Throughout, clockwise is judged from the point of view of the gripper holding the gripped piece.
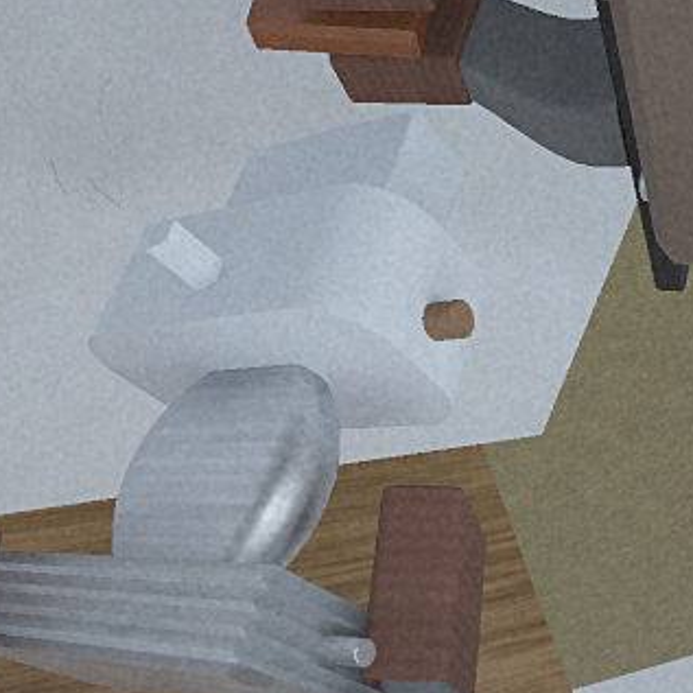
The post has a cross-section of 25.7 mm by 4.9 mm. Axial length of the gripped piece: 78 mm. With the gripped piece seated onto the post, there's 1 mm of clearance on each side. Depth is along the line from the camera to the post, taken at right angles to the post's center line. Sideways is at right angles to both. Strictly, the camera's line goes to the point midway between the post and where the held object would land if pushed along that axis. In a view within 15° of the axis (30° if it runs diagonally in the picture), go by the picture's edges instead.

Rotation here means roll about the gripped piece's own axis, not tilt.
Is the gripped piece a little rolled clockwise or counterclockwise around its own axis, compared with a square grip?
counterclockwise
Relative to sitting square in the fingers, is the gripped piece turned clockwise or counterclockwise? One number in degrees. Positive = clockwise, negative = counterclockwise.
-25
